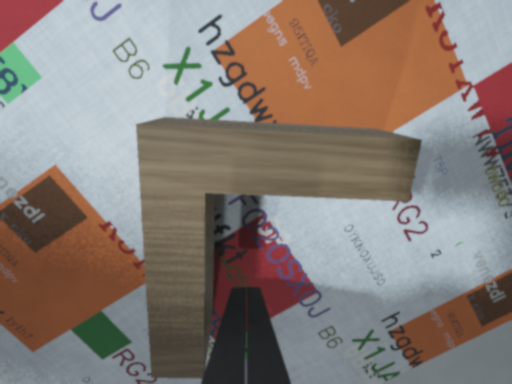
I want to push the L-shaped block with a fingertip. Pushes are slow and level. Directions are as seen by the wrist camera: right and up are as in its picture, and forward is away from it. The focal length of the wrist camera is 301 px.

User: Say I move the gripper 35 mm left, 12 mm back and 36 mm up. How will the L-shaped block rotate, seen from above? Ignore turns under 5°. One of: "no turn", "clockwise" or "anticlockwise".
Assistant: clockwise
